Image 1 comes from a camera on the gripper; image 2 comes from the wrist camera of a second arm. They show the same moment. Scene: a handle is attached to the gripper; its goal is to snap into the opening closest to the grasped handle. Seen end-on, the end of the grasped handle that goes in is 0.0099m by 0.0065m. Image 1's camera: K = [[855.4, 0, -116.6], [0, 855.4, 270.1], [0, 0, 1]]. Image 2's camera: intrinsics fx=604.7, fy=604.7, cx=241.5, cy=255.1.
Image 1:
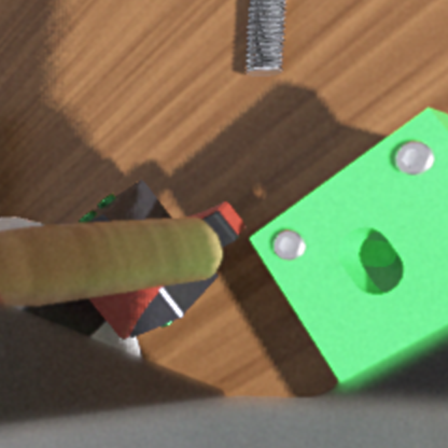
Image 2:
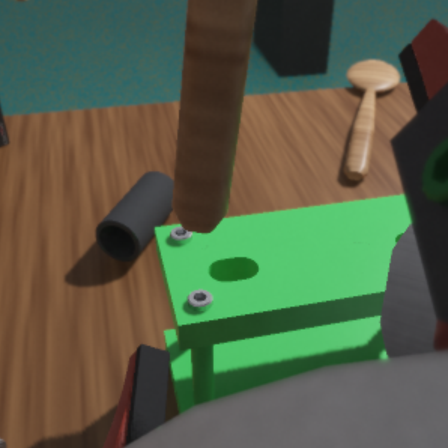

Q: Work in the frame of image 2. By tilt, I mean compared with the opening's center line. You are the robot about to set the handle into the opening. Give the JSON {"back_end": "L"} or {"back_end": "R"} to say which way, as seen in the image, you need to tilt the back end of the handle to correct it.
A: {"back_end": "L"}
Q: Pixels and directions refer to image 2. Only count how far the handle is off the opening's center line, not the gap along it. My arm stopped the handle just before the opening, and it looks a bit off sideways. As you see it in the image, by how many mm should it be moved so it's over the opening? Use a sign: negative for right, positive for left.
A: -7.0 mm
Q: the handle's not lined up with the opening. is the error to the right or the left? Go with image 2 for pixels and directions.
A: to the left
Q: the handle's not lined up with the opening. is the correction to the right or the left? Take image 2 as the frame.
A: to the right
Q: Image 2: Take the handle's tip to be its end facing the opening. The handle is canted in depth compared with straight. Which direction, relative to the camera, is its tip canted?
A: Toward the camera
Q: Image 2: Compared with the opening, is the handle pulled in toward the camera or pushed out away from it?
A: Pulled in
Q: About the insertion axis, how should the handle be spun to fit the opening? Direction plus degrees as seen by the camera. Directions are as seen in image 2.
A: CCW 18°
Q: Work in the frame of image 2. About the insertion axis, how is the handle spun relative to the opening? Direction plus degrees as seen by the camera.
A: CW 18°
